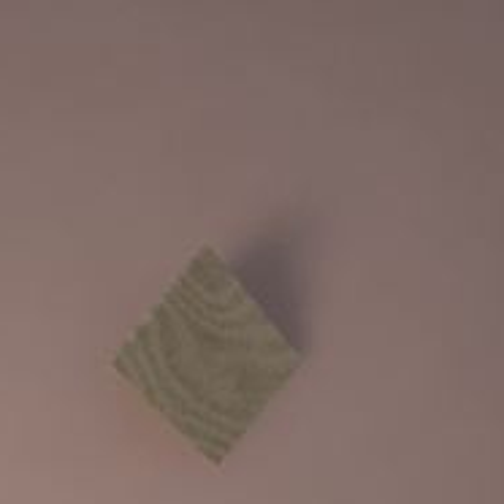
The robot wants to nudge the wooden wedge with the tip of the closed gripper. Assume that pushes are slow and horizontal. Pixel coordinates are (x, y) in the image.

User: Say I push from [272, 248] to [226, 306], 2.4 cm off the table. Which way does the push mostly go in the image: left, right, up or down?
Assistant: down

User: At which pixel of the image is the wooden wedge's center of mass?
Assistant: [195, 353]

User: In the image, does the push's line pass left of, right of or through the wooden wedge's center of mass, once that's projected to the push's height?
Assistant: Through it

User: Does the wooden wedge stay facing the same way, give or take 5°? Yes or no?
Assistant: Yes
